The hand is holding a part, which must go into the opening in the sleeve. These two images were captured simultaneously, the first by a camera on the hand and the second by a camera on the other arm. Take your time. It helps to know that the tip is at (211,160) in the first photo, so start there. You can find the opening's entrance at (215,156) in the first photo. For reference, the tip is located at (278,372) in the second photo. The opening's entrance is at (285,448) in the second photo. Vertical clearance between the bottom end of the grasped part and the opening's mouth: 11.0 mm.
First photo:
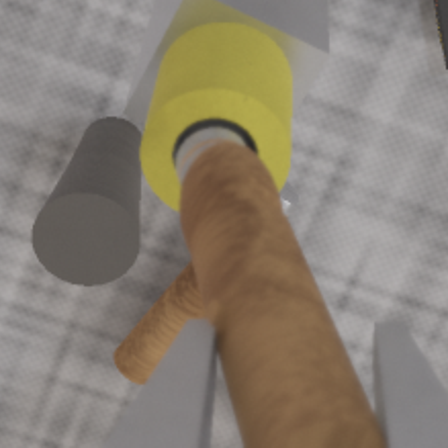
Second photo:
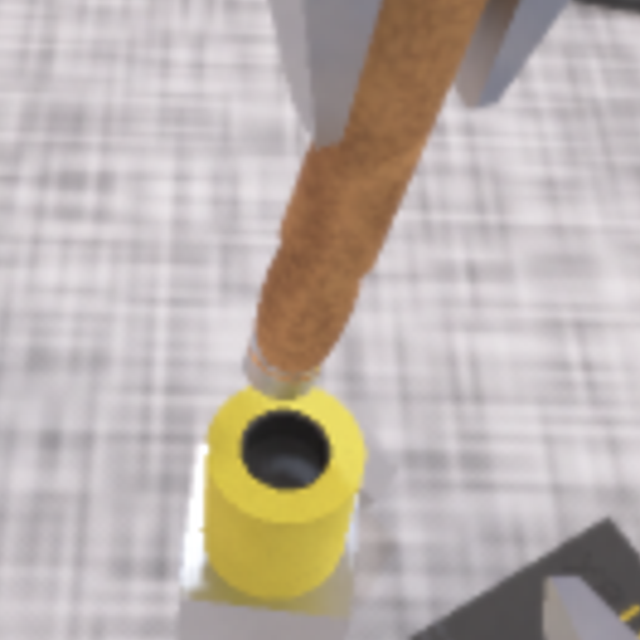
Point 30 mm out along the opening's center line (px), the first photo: (200,274)
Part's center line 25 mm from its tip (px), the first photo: (243,248)
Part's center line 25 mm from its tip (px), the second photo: (329,240)
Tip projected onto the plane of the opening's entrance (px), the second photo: (272,415)
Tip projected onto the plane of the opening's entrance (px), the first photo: (217,122)
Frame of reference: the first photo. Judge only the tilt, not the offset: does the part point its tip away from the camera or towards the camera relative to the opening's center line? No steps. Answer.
Away
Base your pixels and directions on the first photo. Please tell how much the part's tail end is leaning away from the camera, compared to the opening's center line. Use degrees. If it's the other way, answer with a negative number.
-6
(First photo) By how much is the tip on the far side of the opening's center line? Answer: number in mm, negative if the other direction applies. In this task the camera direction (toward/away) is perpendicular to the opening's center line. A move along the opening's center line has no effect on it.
-6
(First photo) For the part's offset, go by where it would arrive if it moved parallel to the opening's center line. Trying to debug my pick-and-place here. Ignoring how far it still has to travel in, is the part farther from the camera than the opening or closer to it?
Closer
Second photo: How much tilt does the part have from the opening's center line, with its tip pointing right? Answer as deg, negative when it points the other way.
-9
